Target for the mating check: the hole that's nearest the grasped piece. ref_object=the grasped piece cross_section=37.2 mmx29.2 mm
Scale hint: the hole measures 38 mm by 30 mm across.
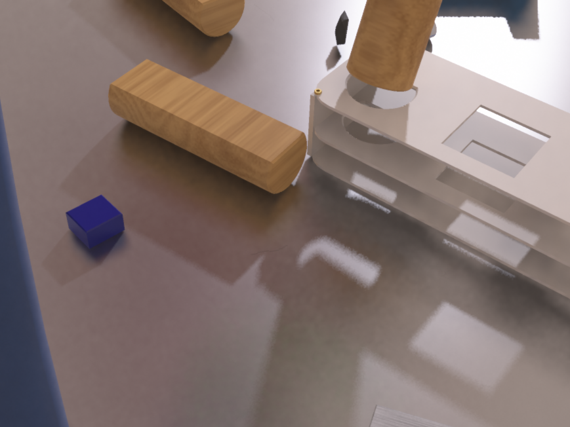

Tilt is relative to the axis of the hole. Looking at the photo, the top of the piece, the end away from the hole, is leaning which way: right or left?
right

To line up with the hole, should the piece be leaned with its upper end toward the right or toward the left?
Its upper end should be leaned toward the left.

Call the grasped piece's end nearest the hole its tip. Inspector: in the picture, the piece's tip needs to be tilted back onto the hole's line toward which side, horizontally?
Right

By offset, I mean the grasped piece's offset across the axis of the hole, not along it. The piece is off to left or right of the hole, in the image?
Left

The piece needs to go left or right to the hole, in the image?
Right

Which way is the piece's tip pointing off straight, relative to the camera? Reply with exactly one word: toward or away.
toward

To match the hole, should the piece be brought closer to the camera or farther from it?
Farther

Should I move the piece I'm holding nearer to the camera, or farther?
I should move it farther.
